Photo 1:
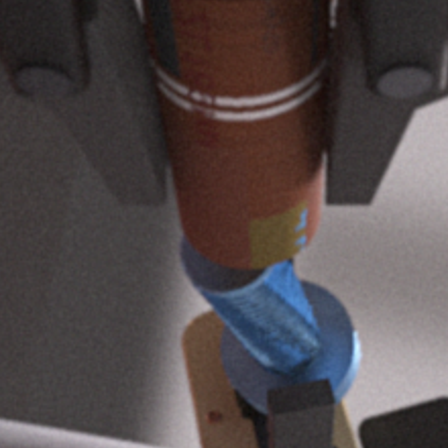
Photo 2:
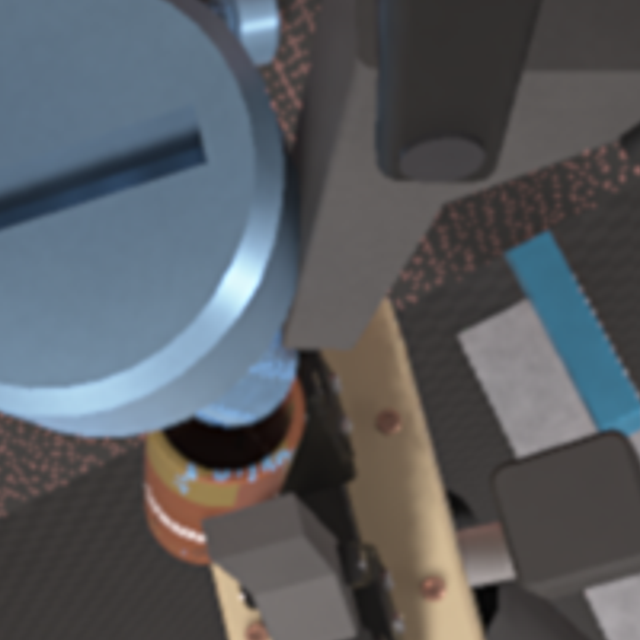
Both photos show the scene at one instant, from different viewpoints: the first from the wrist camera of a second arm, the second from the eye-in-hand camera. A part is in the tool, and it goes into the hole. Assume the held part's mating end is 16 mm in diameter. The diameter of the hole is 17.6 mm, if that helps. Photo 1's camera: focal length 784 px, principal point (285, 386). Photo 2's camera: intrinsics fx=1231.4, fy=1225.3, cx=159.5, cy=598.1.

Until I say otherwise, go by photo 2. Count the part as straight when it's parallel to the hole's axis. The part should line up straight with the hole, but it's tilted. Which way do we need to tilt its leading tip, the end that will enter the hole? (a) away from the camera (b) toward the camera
b

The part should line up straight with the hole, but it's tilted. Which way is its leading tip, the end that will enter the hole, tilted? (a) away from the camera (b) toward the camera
a

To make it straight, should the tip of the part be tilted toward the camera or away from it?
The tip should be tilted 15° toward the camera.

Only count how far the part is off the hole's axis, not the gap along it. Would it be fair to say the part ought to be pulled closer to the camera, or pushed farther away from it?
pulled

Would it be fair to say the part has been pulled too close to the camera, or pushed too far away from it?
pushed

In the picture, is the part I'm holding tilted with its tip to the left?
No

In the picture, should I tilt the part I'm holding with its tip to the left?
Yes

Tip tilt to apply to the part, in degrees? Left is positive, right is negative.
+11°
